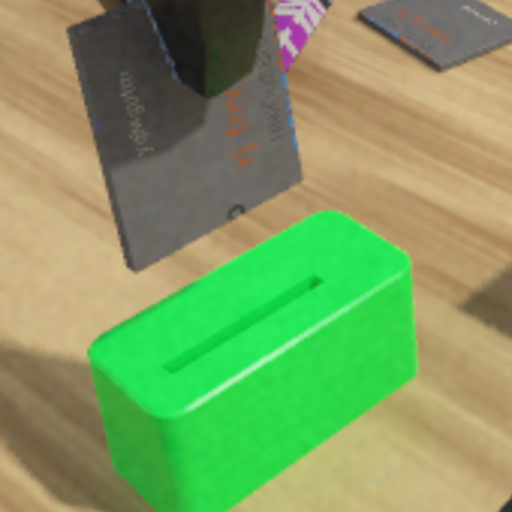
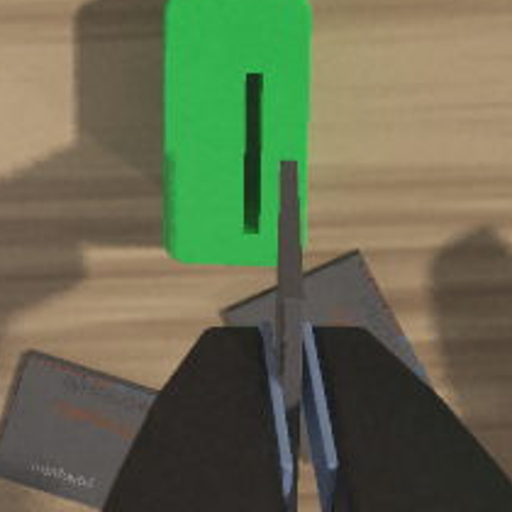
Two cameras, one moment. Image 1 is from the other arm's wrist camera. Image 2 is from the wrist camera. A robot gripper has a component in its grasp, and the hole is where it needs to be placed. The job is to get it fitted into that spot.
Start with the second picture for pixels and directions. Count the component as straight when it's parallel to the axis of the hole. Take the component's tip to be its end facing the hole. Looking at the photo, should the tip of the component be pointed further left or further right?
It should be pointed further left.

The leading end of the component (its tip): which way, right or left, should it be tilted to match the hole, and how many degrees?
Left, 3°

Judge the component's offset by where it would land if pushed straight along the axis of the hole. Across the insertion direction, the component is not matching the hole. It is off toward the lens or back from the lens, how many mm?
Back from the lens, 4.1 mm.

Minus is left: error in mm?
3.2 mm
